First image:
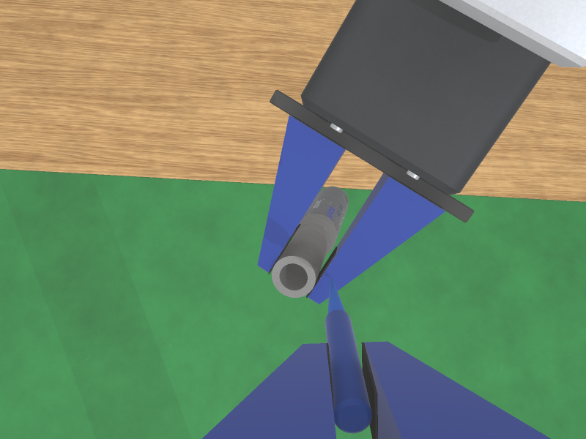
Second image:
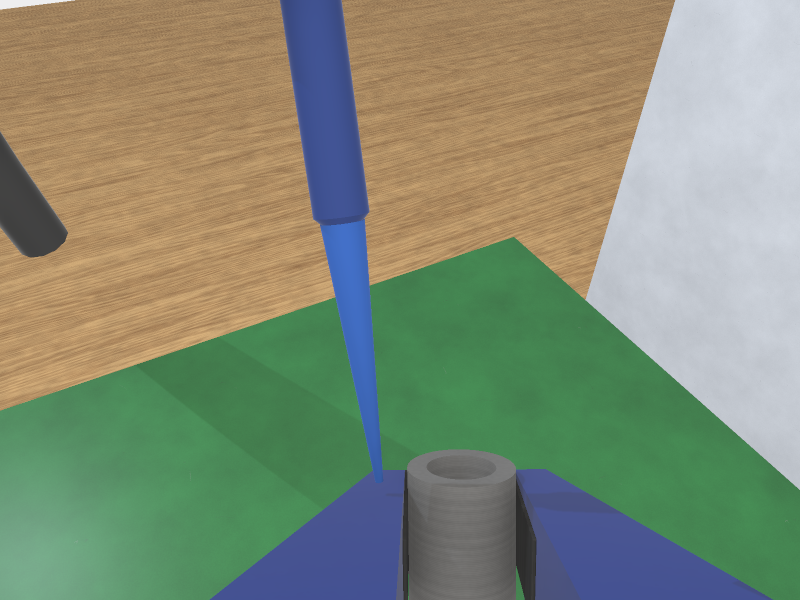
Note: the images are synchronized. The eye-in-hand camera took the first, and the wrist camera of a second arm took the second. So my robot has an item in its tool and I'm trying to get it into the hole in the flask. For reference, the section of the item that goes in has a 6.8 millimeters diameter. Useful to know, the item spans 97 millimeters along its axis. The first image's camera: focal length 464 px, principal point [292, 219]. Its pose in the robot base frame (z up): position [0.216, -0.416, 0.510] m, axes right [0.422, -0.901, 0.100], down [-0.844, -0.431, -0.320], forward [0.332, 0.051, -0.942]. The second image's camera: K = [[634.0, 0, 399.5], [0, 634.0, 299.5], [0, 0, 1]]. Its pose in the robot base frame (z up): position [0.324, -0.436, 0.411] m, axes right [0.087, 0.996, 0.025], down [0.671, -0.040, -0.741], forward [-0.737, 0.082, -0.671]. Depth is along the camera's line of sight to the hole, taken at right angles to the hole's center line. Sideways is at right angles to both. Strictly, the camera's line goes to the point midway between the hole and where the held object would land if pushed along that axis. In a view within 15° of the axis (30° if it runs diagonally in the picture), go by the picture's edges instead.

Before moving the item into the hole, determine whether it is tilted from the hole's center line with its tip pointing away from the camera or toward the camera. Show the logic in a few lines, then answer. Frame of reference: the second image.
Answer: If it were straight, the item would be seen about 69° from end-on
It's seen about 62° from end-on
Its rear end leans 69 - 62 = 7° toward the camera, so its tip points away from the camera
So: Away

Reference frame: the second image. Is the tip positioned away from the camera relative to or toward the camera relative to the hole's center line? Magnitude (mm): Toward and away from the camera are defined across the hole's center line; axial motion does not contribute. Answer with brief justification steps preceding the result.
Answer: The second image: tip at [379, 481], hole at [461, 466]
The first image: tip at [331, 280], hole at [293, 277]
Let g be the gap along the axis, d the offset away from the second image's camera, and s the offset to the right in the second image
s ≈ -14.1 mm
In the second image it looks -2.5 mm out along the axis: 0.94 g + 0.34 d + 0.02 s = -2.5
In the first image it looks -6.4 mm out along the axis: 0.41 g + 0.91 d - 0.08 s = -6.4
Solving: g = 0.8 mm, d = -8.6 mm
So: Toward, 8.6 mm

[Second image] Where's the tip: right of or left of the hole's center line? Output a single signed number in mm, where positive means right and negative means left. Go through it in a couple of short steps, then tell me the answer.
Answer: Tip at [379, 481], hole at [461, 466]
Gap along the axis ≈ 0.7 mm
Pushed straight in, it lands at [379, 485]
Its miss has a component of 82.0 px left
Scale that way ≈ 5.81 px/mm
Offset = 82.0 / 5.81 = 14.1 mm
So: -14.1

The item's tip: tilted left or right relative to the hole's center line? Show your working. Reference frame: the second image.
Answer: Tip at [379, 481]
50 mm back along its center line: [335, 176]
If it were straight, that would be at [373, 175]
The difference has a component of 33.3 px left
At about 6.5 px/mm, that's 33.3 / 6.5 = 5.1 mm
Its rear end leans asin(5.1 / 50) = 6° that way, so its tip points right
So: Right
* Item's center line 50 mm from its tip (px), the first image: [339, 329]
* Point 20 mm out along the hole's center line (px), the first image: [283, 295]
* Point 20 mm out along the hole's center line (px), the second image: [460, 356]
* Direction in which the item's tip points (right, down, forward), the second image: [0.12, 0.97, 0.22]
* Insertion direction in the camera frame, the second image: [0.02, 1.00, 0.09]
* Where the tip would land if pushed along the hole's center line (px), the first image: [331, 279]
